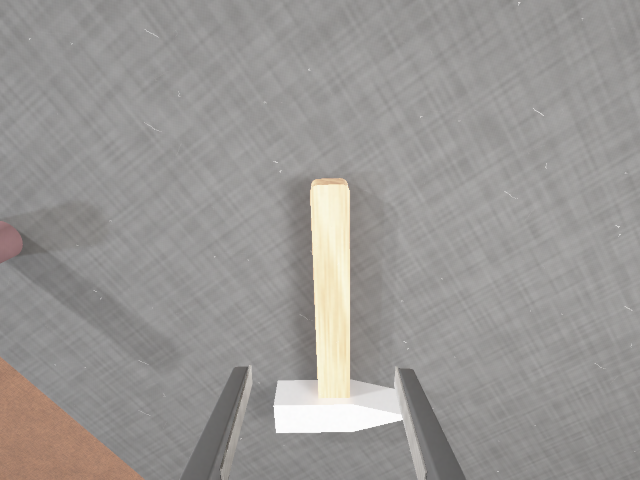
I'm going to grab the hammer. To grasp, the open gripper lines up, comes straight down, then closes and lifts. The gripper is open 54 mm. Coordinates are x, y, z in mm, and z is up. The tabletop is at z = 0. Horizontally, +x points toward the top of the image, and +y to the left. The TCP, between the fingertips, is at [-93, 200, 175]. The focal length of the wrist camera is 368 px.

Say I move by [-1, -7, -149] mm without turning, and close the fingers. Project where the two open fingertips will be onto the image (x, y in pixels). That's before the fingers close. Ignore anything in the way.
[296, 240] and [367, 241]

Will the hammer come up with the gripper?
No

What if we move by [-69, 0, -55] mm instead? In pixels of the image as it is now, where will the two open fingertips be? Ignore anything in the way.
[276, 405] and [369, 406]

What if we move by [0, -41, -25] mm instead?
[353, 335] and [476, 337]
